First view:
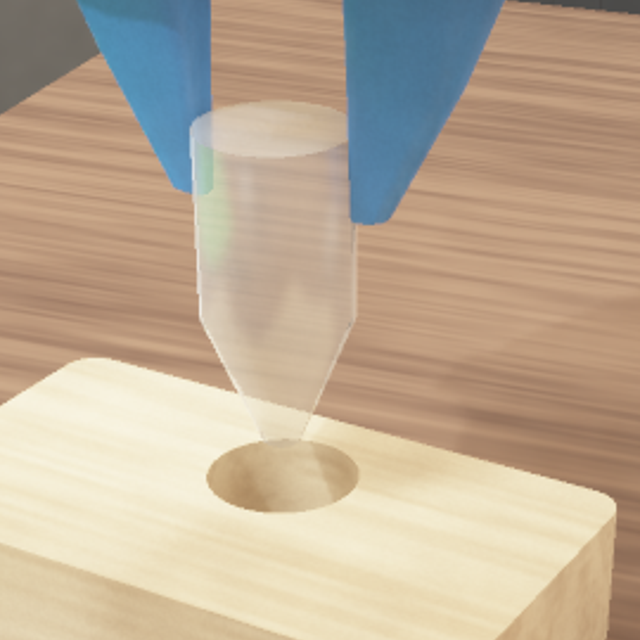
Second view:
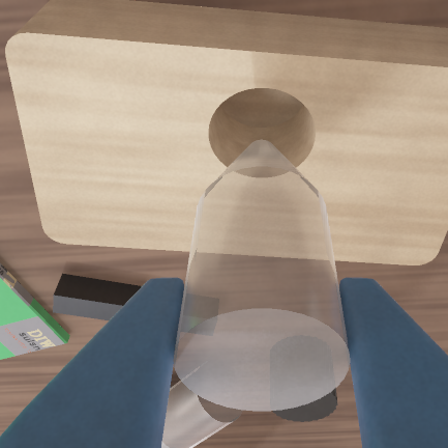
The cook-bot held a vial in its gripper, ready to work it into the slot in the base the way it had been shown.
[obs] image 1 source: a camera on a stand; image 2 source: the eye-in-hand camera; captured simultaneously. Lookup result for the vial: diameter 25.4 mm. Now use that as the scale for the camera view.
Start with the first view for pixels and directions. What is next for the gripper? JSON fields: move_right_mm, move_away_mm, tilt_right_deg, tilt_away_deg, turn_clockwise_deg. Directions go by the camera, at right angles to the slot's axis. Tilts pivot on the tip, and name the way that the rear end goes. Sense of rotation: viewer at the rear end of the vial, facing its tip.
{"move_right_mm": 0.0, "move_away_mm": -0.3, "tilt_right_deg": 0, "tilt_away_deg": 0, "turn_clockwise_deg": 0}
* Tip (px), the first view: (281, 438)
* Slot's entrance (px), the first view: (283, 475)
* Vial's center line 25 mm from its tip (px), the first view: (278, 300)
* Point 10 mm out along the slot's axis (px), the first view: (281, 422)
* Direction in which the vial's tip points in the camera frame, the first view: [0.00, 0.84, 0.55]
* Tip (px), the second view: (261, 151)
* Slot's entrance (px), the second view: (261, 135)
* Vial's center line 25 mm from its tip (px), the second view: (261, 226)
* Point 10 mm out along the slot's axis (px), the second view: (262, 160)
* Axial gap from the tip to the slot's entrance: 7 mm
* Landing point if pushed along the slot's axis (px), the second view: (261, 134)
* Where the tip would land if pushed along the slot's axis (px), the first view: (282, 474)
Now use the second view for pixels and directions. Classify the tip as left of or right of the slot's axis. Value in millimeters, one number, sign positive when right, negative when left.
0
